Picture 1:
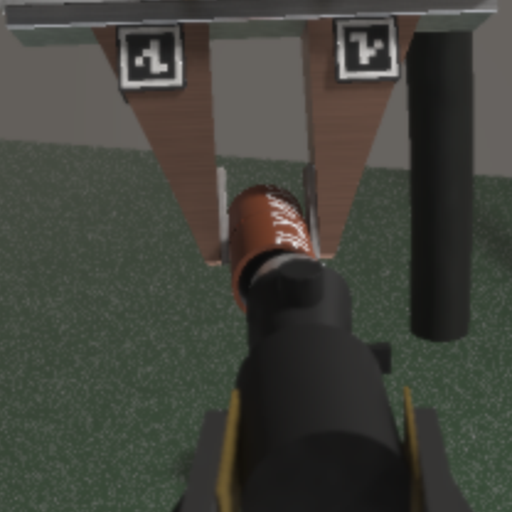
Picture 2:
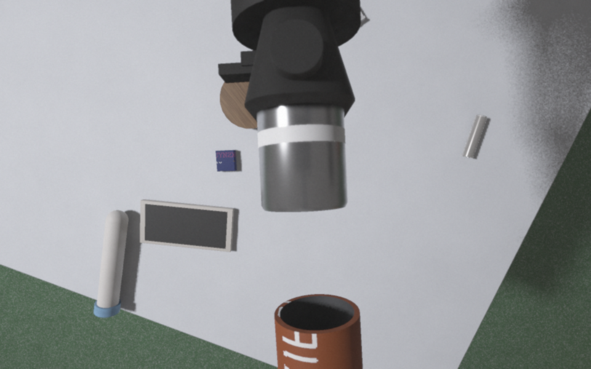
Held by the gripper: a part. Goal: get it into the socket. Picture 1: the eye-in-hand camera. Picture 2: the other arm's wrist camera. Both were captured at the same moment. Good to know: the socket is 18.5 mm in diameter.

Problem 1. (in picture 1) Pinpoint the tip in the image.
[291, 290]
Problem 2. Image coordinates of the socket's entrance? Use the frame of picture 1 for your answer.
[276, 284]
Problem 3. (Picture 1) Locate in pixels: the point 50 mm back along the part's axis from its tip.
[317, 436]
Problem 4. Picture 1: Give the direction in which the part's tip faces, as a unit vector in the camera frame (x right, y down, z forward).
[-0.11, -0.38, 0.92]
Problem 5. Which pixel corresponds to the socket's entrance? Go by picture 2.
[316, 311]
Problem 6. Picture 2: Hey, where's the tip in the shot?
[304, 207]
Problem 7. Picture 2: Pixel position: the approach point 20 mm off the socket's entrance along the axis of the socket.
[311, 232]
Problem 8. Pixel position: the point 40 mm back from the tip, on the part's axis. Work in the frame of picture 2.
[295, 11]
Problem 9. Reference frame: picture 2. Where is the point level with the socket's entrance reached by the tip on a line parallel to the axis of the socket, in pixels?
[312, 337]
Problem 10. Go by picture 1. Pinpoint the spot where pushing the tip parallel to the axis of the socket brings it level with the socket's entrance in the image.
[280, 238]
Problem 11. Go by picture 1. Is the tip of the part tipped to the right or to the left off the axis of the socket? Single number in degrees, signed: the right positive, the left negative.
1
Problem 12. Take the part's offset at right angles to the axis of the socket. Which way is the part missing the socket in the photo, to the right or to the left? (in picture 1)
It's missing it to the right.
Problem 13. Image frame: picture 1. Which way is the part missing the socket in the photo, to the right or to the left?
It's missing it to the right.
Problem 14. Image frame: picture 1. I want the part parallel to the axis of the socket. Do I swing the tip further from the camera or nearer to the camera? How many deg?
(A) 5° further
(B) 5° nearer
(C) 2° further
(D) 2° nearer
C
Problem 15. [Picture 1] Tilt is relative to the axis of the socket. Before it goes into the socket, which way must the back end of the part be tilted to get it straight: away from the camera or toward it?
The back end must be tilted 2° toward the camera.
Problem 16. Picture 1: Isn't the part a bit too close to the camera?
Yes
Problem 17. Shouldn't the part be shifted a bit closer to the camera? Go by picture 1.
No
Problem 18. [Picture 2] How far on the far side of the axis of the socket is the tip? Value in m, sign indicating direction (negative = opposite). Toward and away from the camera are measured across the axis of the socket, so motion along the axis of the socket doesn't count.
-0.0118
